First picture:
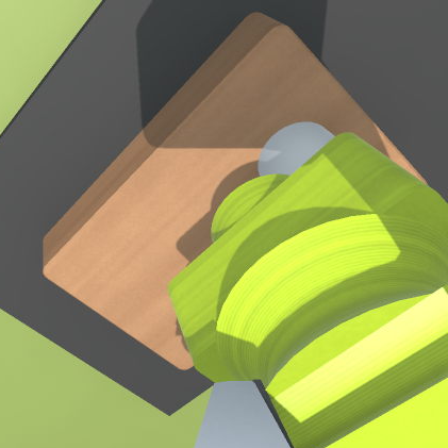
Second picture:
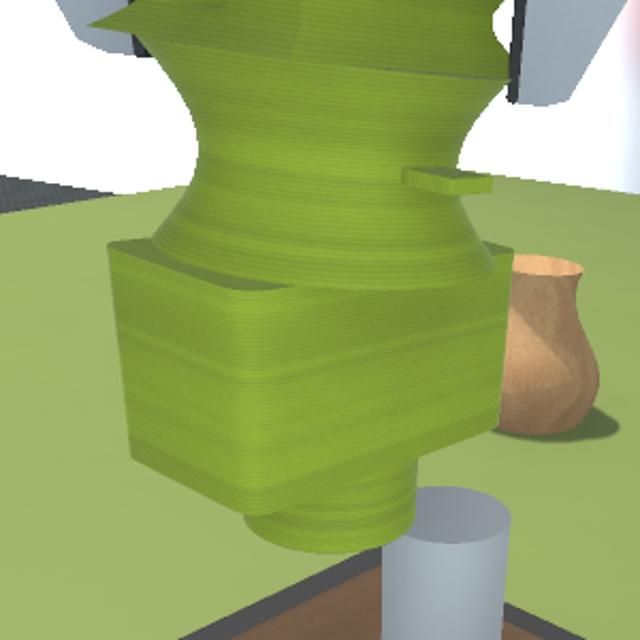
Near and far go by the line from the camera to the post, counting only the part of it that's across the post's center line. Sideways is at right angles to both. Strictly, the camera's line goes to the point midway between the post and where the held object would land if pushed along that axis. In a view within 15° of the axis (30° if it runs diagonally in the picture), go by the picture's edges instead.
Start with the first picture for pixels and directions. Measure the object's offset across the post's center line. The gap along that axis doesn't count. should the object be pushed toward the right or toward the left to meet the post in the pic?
toward the right
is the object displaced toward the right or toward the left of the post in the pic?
toward the left
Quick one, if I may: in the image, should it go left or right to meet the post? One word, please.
right
